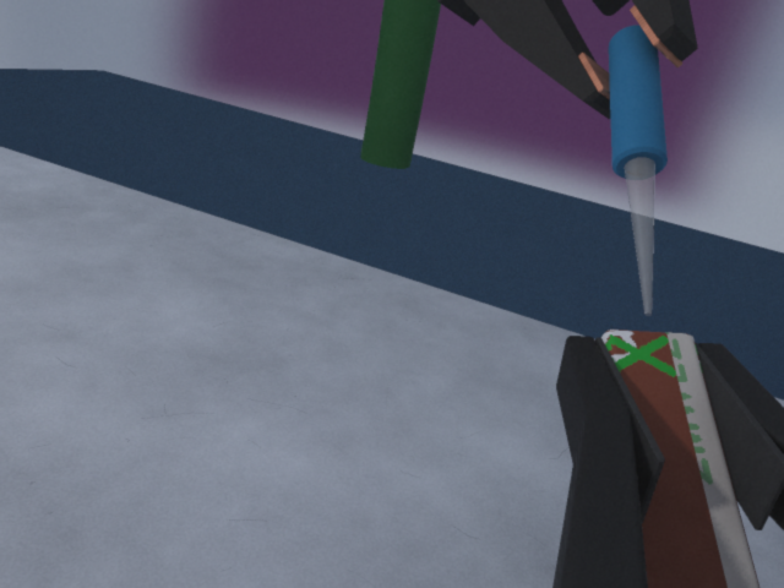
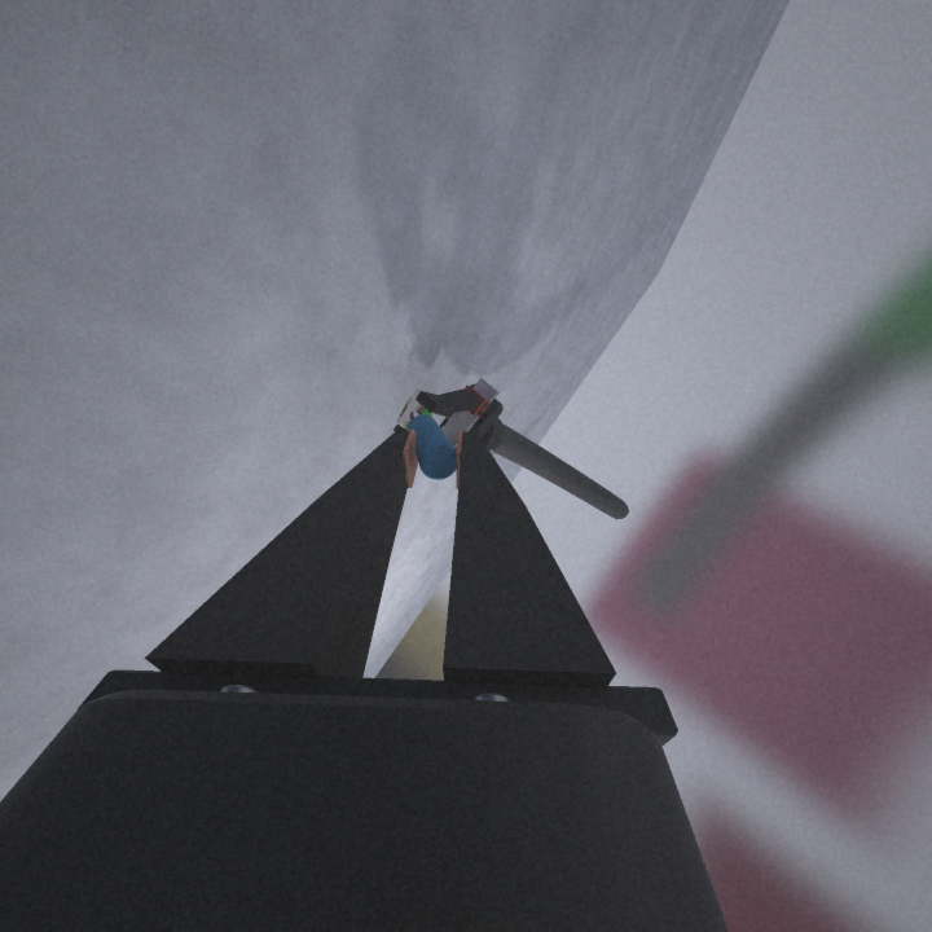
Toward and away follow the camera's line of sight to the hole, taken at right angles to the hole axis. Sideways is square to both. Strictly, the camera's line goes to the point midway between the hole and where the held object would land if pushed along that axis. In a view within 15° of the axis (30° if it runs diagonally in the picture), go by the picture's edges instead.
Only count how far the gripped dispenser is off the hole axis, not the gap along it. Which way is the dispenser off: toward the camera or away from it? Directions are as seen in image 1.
Away from the camera, 6 mm.

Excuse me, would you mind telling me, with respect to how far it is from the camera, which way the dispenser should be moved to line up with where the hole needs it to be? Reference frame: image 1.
Nearer the camera

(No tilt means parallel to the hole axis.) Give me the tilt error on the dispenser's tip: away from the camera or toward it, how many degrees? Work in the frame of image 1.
Away from the camera, 4.3°

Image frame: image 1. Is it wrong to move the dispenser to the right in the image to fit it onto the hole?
Yes

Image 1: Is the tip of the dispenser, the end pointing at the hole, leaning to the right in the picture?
No

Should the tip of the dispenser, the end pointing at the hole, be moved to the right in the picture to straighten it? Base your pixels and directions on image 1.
Yes
